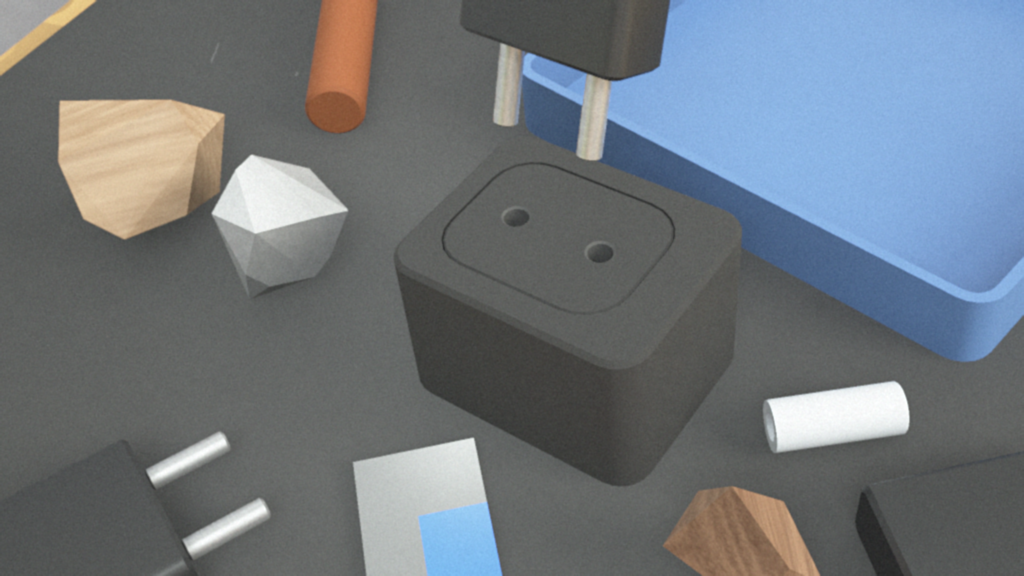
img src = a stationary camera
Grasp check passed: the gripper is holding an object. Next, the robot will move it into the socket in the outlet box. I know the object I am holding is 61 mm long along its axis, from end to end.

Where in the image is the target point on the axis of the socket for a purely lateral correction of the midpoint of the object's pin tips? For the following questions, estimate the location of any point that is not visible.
[549, 132]
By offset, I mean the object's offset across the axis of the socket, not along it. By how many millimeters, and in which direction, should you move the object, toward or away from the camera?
2.0 mm away from the camera
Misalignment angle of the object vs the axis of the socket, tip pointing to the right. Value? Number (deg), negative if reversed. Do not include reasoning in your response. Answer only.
-11
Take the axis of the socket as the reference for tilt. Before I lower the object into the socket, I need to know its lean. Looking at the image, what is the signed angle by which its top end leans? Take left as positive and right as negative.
-11°
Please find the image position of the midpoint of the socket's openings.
[557, 233]
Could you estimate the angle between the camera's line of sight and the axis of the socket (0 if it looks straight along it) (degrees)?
46
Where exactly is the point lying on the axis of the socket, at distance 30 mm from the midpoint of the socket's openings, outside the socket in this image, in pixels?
[547, 107]
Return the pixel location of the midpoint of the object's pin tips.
[545, 140]
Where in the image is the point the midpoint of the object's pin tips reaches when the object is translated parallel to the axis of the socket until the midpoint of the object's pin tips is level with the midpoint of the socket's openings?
[554, 241]
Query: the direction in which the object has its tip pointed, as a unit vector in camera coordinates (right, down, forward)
[-0.10, 0.88, 0.46]
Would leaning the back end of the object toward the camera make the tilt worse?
No
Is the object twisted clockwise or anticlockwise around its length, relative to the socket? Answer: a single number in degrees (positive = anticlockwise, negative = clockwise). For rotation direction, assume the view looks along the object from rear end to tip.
-7
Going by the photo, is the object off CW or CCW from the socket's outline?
It's off 7° CW.
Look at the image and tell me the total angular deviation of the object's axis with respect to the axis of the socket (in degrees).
21
